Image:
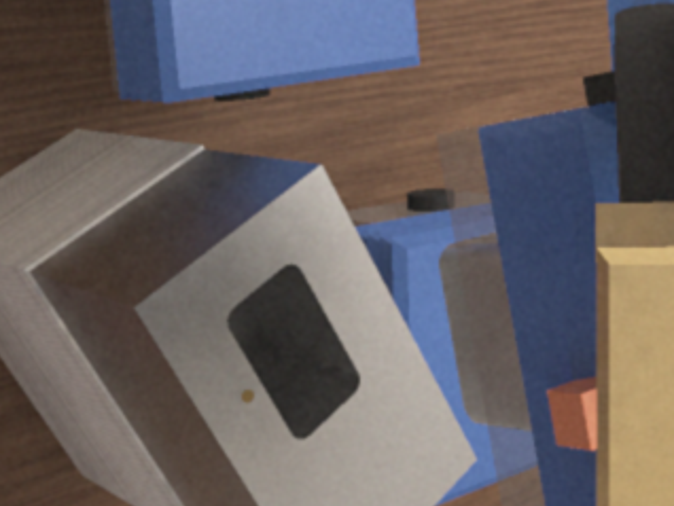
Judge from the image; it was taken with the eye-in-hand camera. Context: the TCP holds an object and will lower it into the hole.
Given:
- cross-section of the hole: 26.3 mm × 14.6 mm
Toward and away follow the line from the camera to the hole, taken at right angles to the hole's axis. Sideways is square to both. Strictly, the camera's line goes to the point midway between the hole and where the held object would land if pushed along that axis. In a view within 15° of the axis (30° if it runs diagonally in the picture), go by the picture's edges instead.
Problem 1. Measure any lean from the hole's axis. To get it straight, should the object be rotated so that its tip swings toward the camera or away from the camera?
Toward the camera
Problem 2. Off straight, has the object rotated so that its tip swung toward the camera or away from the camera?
Away from the camera
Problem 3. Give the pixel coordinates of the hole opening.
(296, 352)
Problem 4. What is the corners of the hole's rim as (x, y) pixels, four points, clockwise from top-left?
(221, 317), (294, 257), (364, 383), (298, 446)
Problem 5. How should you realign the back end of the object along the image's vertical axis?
Tilt it down
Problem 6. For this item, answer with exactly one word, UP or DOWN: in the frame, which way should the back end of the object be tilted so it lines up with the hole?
DOWN
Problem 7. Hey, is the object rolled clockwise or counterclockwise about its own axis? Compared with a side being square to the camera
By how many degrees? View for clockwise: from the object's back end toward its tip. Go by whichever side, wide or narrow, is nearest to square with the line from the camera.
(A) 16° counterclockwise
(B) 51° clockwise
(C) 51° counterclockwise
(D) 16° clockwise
A
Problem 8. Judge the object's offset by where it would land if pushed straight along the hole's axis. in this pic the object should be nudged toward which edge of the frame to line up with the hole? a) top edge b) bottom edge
b
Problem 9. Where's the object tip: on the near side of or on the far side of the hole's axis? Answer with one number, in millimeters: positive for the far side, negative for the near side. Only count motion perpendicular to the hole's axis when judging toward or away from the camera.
8.8
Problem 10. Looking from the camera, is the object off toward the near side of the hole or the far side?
Far side
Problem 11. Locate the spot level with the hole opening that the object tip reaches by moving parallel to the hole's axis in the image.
(363, 292)
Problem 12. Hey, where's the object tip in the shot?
(489, 324)
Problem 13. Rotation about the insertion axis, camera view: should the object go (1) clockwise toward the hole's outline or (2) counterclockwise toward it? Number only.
2
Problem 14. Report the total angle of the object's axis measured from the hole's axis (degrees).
10°
